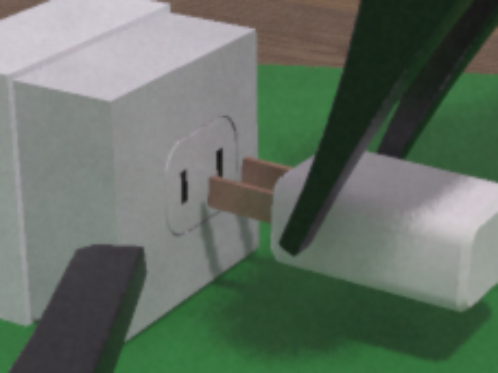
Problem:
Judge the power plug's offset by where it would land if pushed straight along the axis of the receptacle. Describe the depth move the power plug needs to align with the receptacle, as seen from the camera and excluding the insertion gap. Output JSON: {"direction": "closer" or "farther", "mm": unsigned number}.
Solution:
{"direction": "closer", "mm": 4.5}
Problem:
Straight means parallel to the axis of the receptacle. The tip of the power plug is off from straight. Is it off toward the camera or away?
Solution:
toward
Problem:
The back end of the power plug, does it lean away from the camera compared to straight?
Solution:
Yes
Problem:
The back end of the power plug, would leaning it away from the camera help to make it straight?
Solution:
No
